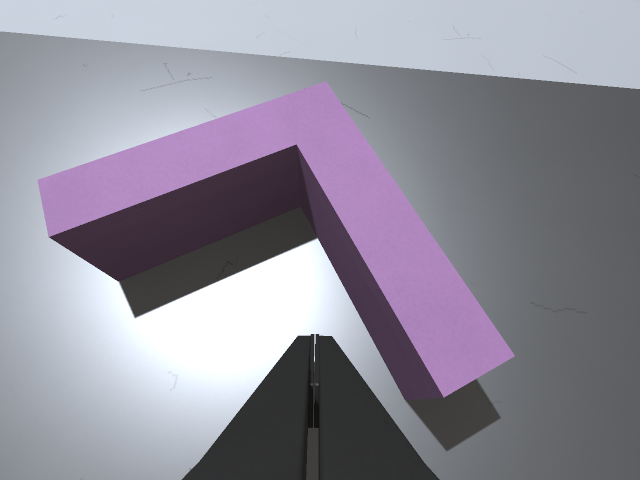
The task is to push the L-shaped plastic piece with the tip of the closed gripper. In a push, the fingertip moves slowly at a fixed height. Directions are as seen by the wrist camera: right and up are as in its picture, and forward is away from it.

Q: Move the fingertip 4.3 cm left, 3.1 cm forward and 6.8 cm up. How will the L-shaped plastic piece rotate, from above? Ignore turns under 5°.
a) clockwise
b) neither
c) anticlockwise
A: a

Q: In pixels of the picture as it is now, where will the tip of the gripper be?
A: (190, 125)
